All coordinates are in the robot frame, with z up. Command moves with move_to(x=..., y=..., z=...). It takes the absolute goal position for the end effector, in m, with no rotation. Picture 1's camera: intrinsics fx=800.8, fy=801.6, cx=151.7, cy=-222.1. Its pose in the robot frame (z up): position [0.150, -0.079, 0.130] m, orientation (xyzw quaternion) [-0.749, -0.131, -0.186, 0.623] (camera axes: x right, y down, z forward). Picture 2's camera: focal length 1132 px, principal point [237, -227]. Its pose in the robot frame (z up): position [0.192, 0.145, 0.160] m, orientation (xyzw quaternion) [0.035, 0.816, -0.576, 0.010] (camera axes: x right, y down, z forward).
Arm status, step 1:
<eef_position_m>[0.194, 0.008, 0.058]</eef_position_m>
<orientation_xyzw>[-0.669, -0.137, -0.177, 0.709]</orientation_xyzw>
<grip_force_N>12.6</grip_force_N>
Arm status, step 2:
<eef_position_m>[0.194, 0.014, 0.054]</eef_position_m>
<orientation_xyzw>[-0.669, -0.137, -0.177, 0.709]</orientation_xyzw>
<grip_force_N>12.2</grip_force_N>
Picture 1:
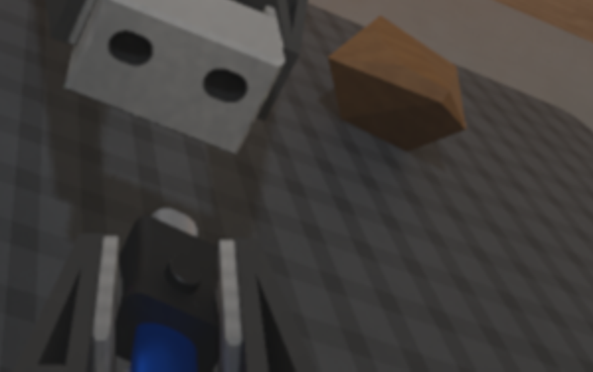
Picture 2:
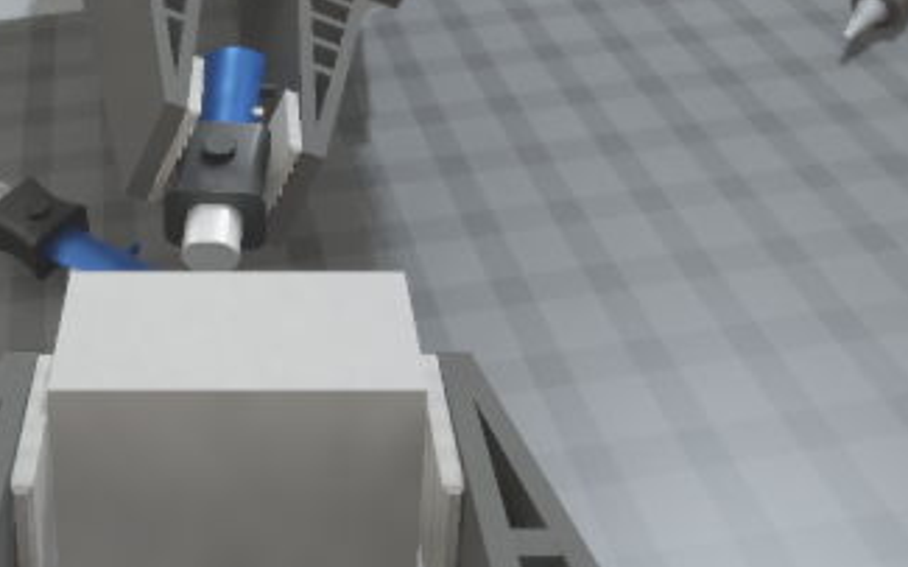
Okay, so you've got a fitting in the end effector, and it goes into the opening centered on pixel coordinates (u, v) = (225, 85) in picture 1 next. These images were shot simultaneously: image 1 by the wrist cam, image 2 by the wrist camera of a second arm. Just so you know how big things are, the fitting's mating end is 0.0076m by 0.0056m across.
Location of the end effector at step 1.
[0.194, 0.008, 0.058]

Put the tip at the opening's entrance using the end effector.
move_to(x=0.200, y=0.038, z=0.067)

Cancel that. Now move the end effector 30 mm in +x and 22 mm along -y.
move_to(x=0.224, y=-0.008, z=0.054)
